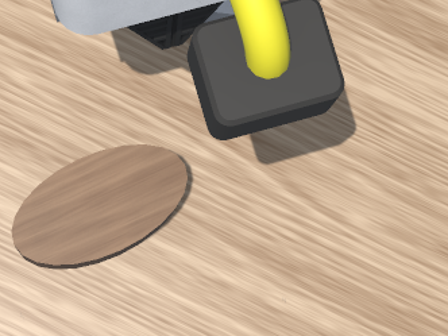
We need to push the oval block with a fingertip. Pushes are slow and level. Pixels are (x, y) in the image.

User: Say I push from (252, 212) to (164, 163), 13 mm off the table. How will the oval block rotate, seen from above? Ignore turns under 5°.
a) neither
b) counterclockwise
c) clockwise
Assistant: b
